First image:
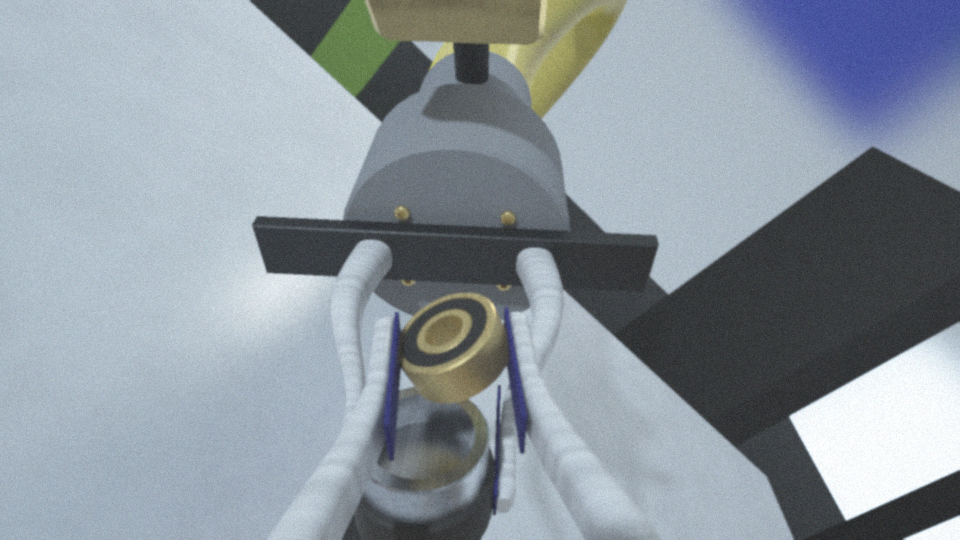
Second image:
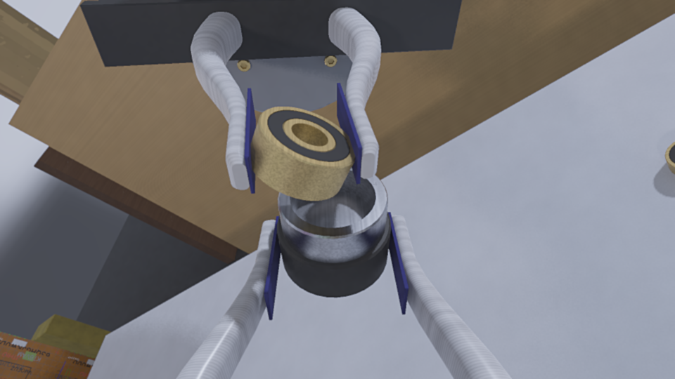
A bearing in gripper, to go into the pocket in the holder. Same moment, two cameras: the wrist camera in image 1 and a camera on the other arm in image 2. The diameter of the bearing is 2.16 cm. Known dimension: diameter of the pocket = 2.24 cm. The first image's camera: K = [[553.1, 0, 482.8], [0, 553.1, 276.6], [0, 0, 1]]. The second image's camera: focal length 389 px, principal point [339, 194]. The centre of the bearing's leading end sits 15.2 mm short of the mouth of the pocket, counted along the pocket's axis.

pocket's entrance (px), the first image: [421, 433]
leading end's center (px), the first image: [462, 359]
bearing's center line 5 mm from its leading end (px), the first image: [451, 343]
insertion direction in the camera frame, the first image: [-0.03, 0.84, 0.55]
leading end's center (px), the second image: [296, 167]
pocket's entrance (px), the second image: [332, 195]
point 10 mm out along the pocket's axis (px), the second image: [331, 165]
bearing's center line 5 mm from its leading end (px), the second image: [303, 149]
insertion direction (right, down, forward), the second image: [0.01, 0.73, 0.69]
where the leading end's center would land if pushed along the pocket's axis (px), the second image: [301, 214]
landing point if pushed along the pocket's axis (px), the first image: [461, 412]
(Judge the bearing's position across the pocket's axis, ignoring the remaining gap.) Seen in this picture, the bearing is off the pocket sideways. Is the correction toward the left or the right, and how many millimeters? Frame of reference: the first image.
Toward the left, 8.6 mm
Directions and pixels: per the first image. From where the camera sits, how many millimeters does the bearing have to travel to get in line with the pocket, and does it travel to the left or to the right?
8.6 mm, to the left
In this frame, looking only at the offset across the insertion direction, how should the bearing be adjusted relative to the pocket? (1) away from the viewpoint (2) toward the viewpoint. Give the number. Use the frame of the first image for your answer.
2
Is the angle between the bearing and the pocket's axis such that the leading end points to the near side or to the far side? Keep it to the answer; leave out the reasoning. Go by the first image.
far side
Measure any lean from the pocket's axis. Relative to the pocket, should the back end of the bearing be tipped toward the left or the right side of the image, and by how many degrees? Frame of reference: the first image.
Toward the right side, 24 degrees
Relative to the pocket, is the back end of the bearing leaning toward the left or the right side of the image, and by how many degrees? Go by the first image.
Toward the left side, 24 degrees
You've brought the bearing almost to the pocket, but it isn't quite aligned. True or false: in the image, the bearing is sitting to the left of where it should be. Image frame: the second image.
True
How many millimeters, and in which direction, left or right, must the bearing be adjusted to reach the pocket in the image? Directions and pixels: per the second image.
8.2 mm, right
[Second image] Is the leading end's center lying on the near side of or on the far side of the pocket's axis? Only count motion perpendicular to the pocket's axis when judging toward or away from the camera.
near side
